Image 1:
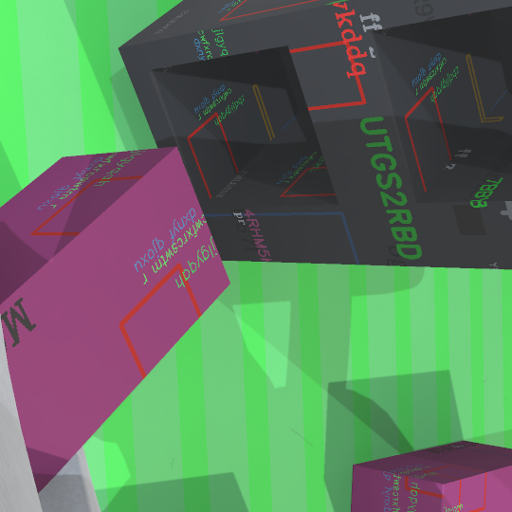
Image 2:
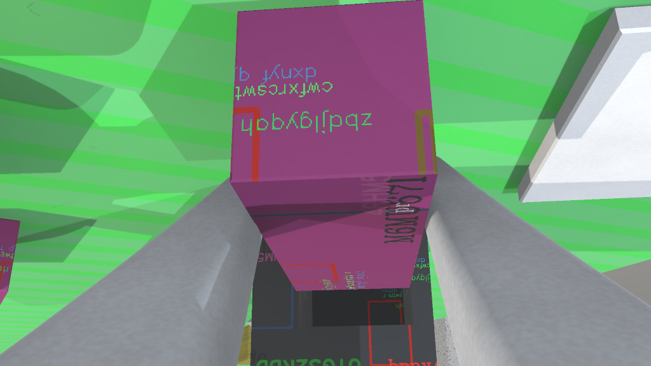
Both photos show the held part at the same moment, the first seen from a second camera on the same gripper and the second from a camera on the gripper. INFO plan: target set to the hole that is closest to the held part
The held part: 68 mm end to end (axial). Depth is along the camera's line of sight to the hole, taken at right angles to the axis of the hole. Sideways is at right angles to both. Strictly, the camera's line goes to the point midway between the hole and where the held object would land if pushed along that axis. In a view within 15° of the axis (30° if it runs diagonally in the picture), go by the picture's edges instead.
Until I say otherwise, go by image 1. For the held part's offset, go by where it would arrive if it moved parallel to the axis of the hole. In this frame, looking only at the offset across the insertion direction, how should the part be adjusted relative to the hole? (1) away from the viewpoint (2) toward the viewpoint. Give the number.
2
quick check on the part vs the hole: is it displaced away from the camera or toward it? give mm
away from the camera, 1.0 mm
